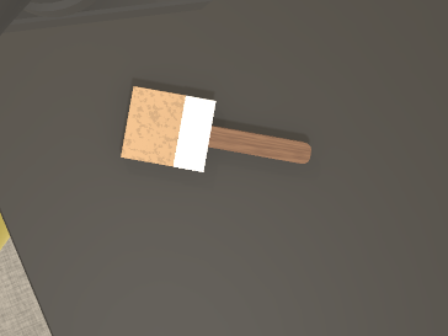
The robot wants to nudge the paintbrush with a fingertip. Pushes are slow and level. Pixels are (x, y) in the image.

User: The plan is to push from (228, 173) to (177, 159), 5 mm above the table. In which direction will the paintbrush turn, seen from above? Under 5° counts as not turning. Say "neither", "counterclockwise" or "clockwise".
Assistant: clockwise
